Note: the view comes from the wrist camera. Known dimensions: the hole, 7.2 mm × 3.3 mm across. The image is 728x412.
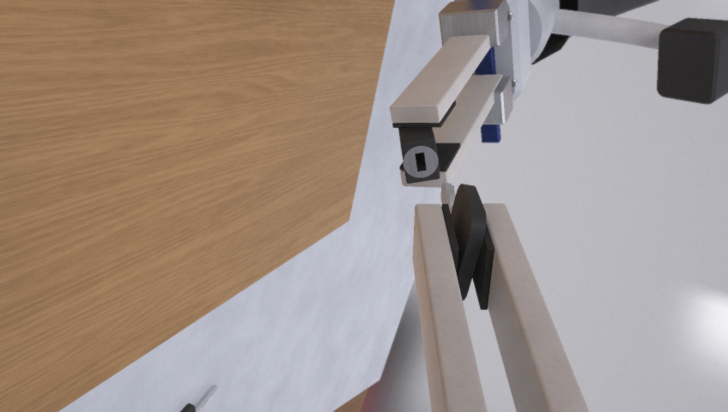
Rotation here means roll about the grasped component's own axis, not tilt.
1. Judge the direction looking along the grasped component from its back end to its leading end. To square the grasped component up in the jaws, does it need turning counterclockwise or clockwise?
Counterclockwise
